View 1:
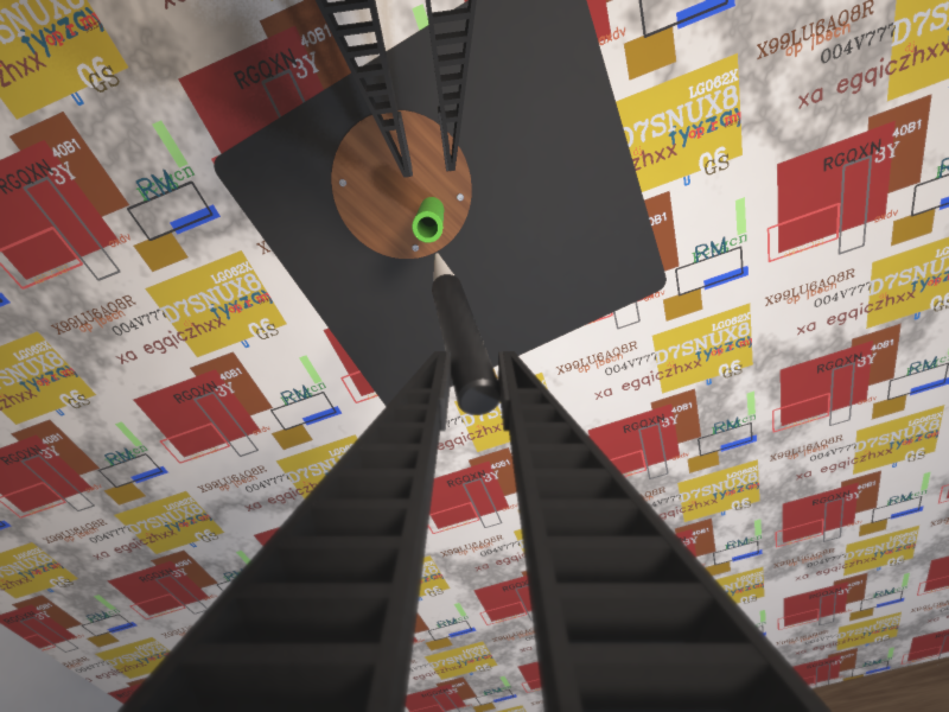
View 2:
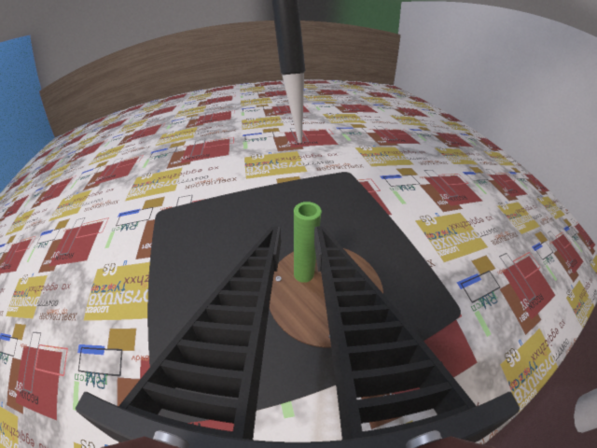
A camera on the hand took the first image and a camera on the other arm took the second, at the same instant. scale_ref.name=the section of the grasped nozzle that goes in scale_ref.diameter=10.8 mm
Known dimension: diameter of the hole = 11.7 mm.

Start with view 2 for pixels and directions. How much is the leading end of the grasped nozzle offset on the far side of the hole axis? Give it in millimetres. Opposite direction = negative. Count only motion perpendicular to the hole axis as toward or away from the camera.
6.0
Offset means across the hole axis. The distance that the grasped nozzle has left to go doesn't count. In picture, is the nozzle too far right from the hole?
No
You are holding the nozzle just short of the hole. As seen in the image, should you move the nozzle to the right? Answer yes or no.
Yes
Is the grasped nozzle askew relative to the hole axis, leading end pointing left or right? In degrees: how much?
6.6° right
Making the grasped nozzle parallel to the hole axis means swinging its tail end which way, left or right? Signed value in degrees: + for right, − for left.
6.6
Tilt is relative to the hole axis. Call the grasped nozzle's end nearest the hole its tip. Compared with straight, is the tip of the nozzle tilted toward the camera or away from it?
The tip is tilted 7.1° toward the camera.
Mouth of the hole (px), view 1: (427, 227)
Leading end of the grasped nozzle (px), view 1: (436, 255)
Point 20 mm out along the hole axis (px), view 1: (425, 234)
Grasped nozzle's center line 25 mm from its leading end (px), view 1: (443, 276)
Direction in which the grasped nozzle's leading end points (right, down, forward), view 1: [-0.18, -0.54, 0.82]
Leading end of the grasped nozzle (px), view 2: (300, 142)
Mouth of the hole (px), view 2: (307, 210)
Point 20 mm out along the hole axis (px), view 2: (309, 183)
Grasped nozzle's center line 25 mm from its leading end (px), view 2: (295, 96)
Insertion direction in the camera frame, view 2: [-0.01, 0.70, 0.71]
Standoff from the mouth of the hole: 42.9 mm
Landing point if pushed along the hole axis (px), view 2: (298, 203)
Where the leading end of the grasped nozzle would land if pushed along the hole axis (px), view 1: (438, 237)
